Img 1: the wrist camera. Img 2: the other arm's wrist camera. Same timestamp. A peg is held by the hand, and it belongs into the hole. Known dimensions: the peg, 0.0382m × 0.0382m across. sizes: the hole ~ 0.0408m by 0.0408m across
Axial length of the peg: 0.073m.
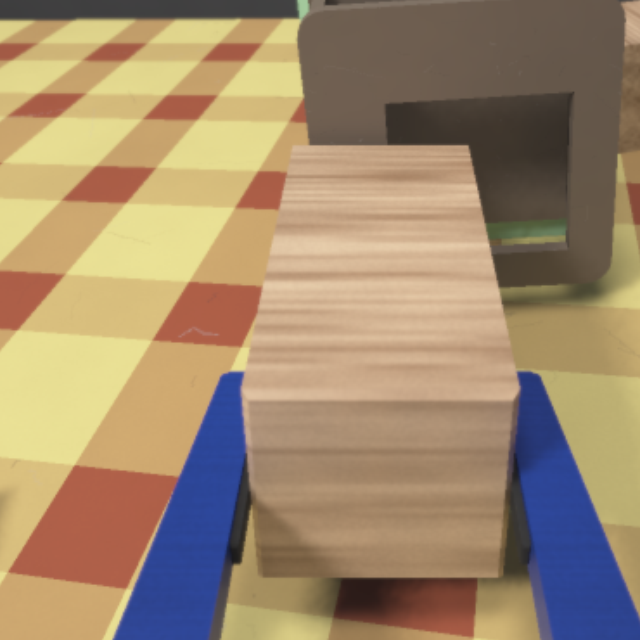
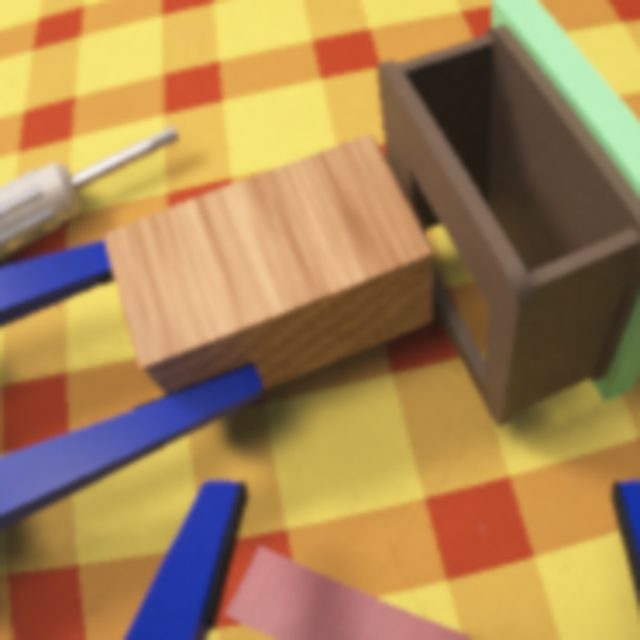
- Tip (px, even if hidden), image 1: (380, 217)
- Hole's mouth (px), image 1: (480, 179)
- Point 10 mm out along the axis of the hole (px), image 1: (485, 203)
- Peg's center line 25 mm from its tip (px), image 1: (380, 286)
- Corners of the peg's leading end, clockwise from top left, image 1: (298, 147), (463, 147), (456, 282), (304, 282)
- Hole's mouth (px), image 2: (448, 281)
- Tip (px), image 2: (405, 229)
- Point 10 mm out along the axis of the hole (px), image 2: (409, 297)
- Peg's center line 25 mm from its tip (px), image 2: (316, 264)
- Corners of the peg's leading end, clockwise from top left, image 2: (374, 137), (434, 250), (433, 315), (382, 212)
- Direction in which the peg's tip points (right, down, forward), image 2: [0.91, -0.35, 0.22]
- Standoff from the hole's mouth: 1.7 mm
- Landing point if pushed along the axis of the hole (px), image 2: (410, 227)
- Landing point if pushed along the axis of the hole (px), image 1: (380, 213)

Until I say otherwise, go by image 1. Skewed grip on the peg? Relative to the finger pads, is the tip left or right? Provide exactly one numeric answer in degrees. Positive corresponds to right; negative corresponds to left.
0

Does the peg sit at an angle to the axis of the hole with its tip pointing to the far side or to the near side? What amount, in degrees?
0 degrees

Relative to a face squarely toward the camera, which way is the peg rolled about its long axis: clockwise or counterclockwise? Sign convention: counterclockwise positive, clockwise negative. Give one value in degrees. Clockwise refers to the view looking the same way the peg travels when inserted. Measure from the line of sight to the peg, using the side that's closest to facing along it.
0

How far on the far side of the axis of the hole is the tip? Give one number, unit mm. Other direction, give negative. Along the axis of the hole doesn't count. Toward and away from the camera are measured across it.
6.2

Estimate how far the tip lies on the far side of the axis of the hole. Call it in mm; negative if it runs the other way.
6.2

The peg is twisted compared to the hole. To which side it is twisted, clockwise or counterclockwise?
Clockwise

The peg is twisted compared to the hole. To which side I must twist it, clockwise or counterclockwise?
Counterclockwise

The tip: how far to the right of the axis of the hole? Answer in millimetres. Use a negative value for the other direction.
-23.5

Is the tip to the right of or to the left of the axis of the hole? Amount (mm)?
23.5 mm left

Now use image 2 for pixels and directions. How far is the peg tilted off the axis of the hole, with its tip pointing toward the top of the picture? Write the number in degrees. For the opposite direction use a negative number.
0
